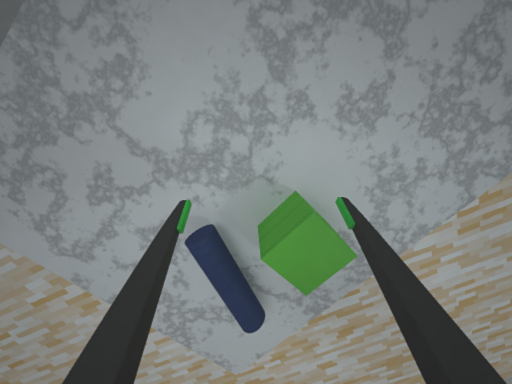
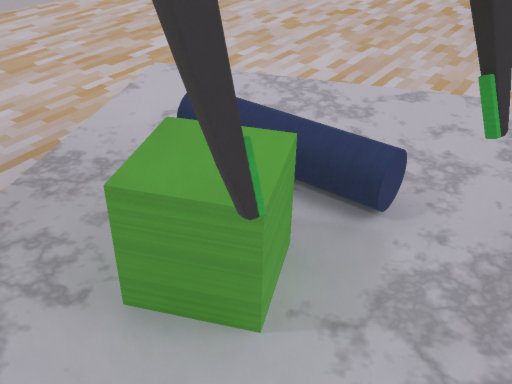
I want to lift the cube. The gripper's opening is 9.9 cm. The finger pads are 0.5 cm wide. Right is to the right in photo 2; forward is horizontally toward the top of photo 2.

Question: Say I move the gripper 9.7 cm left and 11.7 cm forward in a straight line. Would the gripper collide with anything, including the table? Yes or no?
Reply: No
